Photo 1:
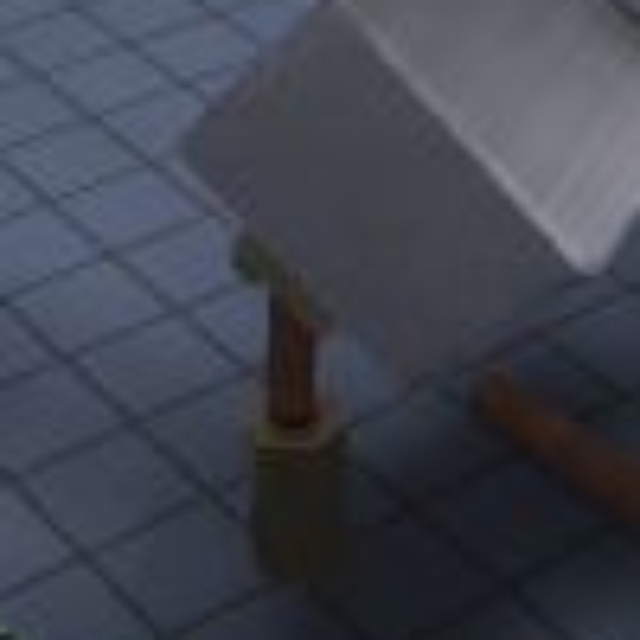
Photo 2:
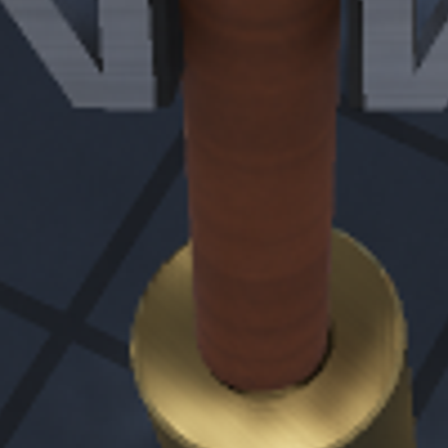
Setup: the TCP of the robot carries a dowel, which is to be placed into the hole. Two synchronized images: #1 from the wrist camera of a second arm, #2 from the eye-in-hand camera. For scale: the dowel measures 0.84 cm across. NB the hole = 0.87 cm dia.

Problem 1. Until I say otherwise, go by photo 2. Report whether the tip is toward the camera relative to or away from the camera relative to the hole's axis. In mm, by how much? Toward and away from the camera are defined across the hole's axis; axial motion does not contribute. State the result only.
Toward, 0.9 mm
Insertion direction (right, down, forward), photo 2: [-0.02, 0.43, 0.90]
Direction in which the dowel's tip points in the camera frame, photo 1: [-0.11, 0.73, 0.68]
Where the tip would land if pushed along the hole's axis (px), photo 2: (264, 350)
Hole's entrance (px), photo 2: (267, 336)
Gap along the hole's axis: 2.0 mm
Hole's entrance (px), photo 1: (294, 414)
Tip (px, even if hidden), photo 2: (262, 339)
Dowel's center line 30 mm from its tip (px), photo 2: (260, 65)
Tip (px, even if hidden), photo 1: (289, 403)
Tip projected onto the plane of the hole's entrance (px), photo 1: (289, 412)
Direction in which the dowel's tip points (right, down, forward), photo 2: [-0.09, 0.54, 0.83]
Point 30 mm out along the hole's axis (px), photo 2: (219, 129)
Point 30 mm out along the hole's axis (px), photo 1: (286, 273)
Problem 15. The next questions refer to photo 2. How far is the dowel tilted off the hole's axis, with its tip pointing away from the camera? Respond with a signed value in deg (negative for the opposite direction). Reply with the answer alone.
-6
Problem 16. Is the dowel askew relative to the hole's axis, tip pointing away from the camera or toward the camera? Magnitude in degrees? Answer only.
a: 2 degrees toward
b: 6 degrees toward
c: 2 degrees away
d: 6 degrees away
b
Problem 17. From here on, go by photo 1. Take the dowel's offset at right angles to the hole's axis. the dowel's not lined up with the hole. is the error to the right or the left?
to the left
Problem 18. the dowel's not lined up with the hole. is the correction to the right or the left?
to the right
